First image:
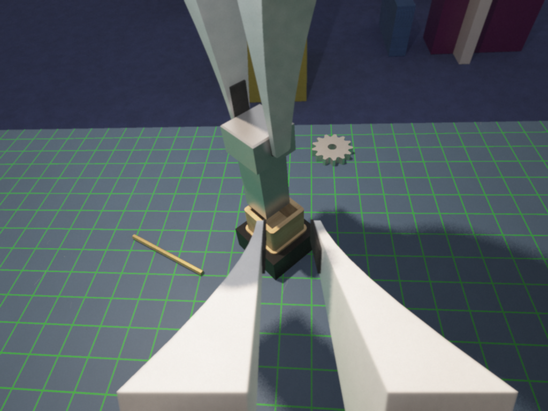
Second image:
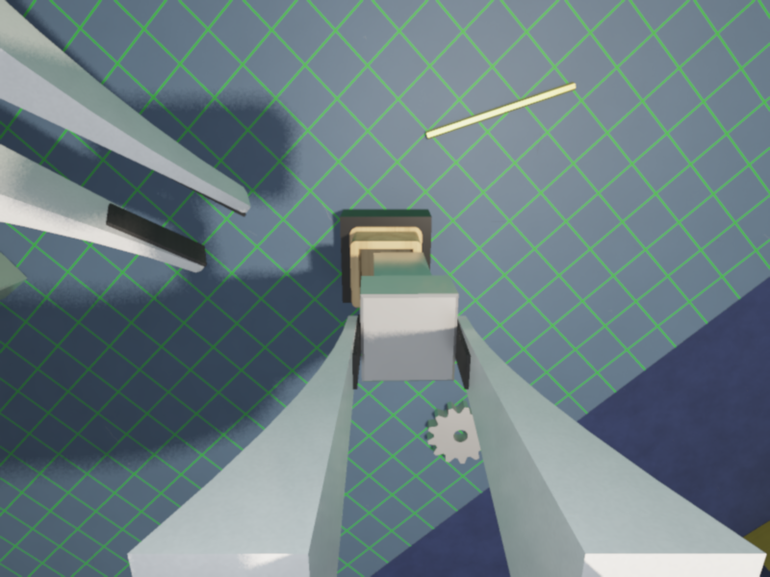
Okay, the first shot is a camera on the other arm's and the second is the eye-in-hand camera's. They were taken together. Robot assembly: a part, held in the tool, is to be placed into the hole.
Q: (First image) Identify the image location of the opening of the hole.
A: (273, 209)
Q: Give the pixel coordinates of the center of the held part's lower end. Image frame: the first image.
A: (268, 203)
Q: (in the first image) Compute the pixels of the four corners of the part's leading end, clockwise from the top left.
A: (246, 203), (269, 187), (289, 202), (266, 219)
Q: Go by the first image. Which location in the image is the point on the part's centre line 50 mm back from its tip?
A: (260, 152)
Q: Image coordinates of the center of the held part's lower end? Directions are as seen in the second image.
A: (398, 276)
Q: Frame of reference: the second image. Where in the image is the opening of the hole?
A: (385, 275)
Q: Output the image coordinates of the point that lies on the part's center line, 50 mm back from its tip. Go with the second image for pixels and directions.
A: (404, 315)
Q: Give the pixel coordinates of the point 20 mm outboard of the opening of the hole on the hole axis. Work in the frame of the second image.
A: (386, 288)
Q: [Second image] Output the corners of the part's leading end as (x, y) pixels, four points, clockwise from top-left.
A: (373, 252), (422, 252), (421, 298), (374, 299)
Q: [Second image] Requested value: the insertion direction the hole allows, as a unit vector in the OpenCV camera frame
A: [0.00, -0.32, 0.95]
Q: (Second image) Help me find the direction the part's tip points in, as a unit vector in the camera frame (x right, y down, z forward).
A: [-0.03, -0.32, 0.95]
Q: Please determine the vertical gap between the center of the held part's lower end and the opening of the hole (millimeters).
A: 2.6 mm
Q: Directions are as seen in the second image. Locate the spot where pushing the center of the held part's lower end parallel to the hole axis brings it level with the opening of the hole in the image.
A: (397, 274)
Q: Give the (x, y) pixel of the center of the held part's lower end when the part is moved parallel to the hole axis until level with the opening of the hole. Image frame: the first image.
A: (268, 205)
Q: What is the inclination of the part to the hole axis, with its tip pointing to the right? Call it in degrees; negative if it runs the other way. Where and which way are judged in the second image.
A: -1
